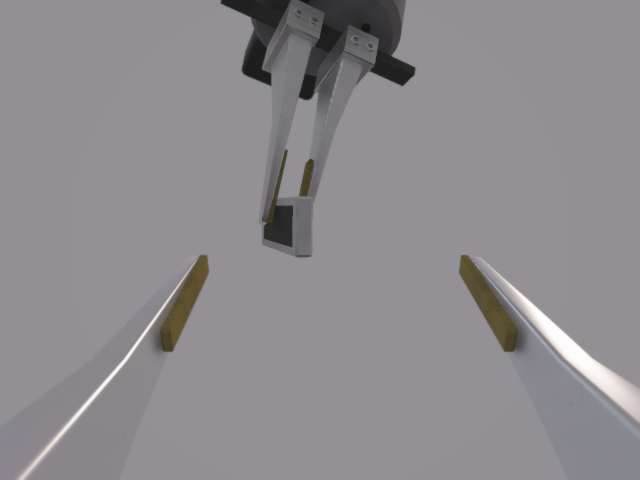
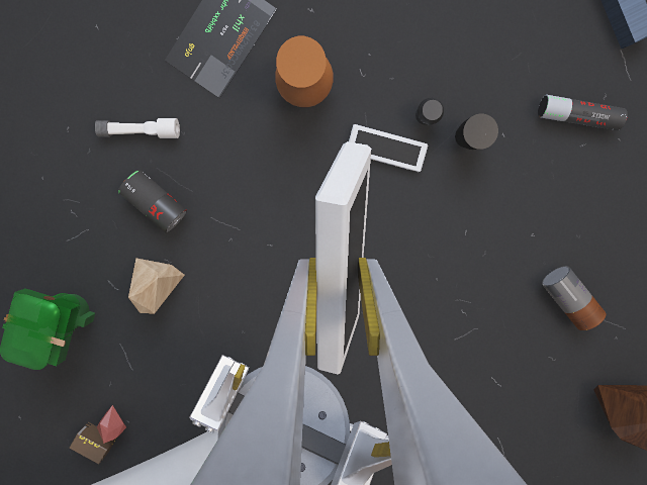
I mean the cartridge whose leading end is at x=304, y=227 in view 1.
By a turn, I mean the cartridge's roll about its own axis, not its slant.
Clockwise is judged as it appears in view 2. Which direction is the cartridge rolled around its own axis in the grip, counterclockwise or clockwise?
Clockwise

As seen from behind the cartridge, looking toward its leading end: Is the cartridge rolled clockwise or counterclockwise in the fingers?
Clockwise

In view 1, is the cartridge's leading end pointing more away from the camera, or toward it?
Toward

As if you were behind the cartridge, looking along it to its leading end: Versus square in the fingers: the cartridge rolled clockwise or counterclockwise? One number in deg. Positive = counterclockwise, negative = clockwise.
-17.0

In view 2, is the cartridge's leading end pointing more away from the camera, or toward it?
Away
